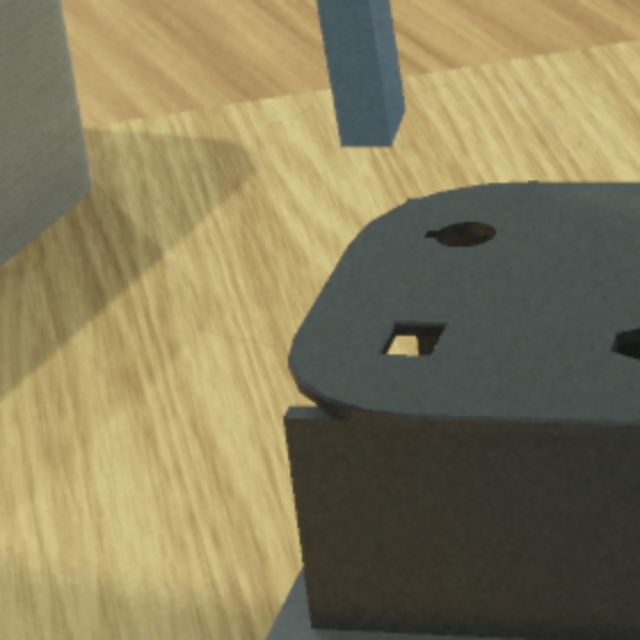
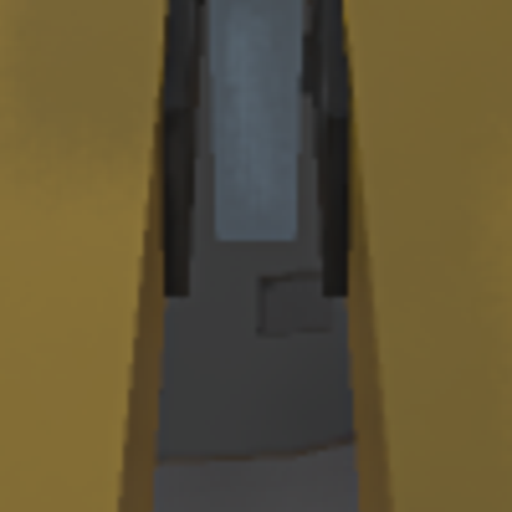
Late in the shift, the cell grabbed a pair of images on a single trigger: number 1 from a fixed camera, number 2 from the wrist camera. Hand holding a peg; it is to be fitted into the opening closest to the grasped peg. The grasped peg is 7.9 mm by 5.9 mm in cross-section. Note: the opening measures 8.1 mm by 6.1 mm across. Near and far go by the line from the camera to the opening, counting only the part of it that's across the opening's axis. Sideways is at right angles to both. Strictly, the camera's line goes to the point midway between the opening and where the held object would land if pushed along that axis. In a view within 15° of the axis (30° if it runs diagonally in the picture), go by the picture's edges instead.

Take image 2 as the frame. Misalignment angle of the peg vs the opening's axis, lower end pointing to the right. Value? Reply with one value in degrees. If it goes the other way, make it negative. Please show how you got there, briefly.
Lower end at (255, 212)
30 mm back along its center line: (255, 57)
If it were straight, that would be at (198, 60)
The difference has a component of 54.7 px to the right
At about 11.27 px/mm, that's 54.7 / 11.27 = 4.9 mm
Its upper end leans asin(4.9 / 30) = 9° that way, so its lower end points to the left
Answer: -9
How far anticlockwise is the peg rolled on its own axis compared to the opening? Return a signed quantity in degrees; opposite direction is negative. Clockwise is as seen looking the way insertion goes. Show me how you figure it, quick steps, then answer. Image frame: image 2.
Across its lower end, its midline runs from (217, 212) to (294, 212)
Matched to the opening, that would run from (217, 212) to (294, 213)
So it's rolled about 0°
Answer: 0
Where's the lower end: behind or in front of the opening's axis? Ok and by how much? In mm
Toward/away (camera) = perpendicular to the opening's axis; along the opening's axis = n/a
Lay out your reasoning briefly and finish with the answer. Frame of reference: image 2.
Image 2: lower end at (255, 212), opening at (295, 301)
Image 1: lower end at (374, 130), opening at (412, 338)
Let g be the gap along the axis, d the offset away from image 2's camera, and s the offset to the right in image 2
s ≈ -0.7 mm
In image 2 it looks 8.8 mm out along the axis: 0.4 g + 0.91 d = 8.8
In image 1 it looks 23.6 mm out along the axis: 0.9 g + 0.04 d - 0.43 s = 23.6
Solving: g = 26.0 mm, d = -1.7 mm
Answer: 1.7 mm in front
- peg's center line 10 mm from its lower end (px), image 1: (361, 51)
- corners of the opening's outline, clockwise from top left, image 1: (395, 322), (445, 323), (430, 354), (379, 352)
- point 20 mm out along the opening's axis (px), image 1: (396, 179)
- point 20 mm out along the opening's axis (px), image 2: (265, 219)
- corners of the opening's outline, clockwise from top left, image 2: (260, 275), (330, 270), (332, 328), (260, 332)
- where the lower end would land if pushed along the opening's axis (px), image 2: (296, 320)
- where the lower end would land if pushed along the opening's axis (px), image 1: (396, 337)
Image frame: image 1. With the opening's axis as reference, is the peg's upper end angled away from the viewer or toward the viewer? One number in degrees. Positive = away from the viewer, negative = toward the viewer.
-10
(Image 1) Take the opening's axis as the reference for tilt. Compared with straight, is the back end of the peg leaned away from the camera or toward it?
Toward the camera
